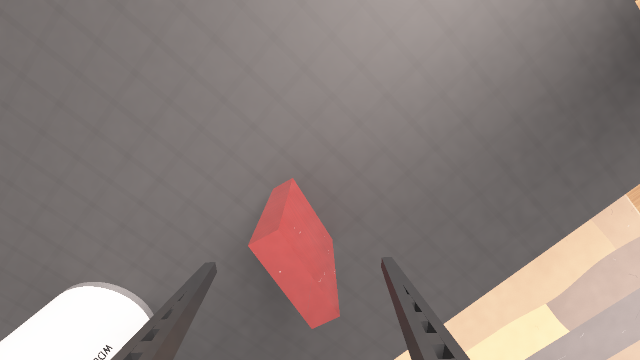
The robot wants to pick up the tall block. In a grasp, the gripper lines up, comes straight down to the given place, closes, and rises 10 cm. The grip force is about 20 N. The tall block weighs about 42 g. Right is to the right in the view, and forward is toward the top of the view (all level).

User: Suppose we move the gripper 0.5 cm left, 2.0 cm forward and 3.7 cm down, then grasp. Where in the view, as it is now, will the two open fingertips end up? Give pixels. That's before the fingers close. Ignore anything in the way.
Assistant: (227, 190) and (358, 186)

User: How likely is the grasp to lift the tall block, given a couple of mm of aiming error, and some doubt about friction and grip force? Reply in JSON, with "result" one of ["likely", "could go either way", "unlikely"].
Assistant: {"result": "unlikely"}

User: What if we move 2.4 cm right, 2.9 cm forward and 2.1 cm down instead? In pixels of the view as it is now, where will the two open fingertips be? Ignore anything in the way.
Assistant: (277, 184) and (428, 179)

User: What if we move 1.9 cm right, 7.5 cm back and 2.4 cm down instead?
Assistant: (278, 348) and (394, 344)

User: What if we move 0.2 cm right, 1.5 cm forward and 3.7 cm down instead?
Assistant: (240, 200) and (370, 196)

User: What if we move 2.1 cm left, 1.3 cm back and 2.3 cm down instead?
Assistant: (195, 259) and (329, 255)

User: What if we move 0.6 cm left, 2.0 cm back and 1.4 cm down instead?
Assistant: (220, 283) and (360, 279)

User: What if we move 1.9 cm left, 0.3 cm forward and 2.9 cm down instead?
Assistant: (197, 227) and (331, 223)

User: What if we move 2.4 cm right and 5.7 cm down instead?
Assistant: (287, 209) and (399, 206)

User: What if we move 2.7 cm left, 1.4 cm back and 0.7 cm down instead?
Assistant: (166, 283) and (317, 278)
